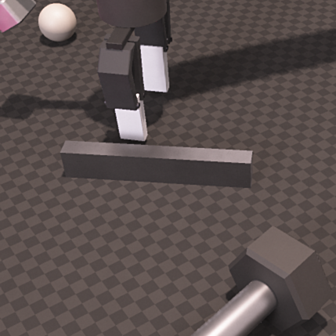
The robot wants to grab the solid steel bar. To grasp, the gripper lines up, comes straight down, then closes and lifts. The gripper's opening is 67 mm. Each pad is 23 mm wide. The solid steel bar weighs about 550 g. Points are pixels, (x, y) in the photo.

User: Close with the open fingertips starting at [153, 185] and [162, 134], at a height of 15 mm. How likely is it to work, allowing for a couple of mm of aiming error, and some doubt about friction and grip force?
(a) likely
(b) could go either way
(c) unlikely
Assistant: a
